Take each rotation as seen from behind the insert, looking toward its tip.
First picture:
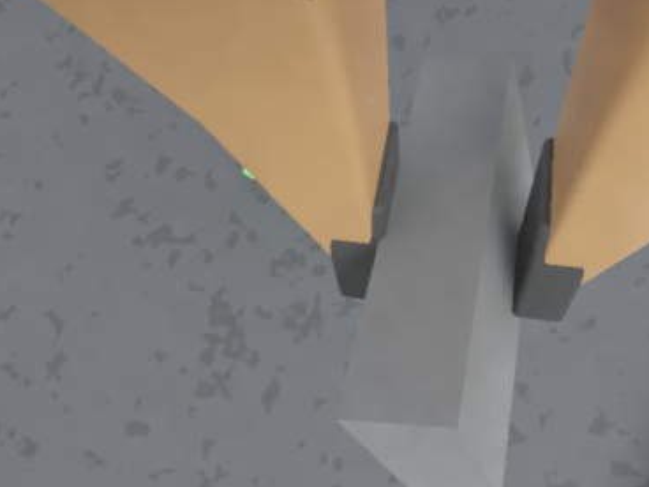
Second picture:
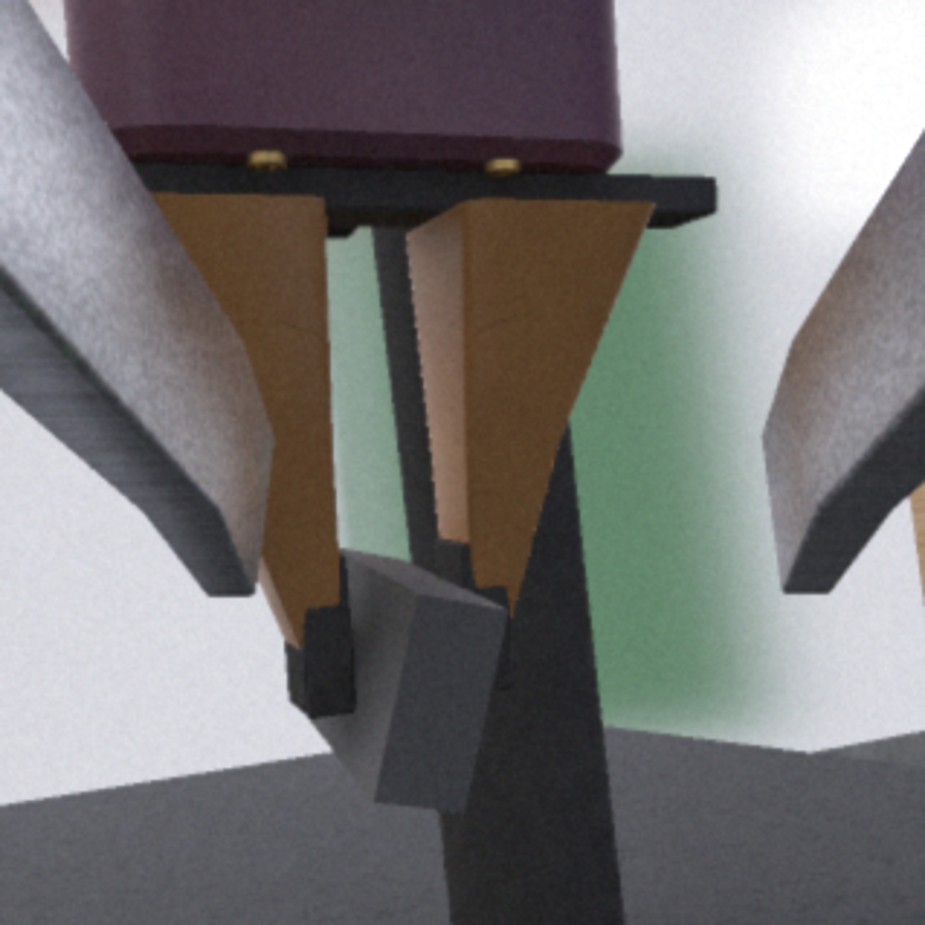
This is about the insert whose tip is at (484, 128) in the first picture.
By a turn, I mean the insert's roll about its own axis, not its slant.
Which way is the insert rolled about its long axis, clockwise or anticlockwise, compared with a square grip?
Anticlockwise
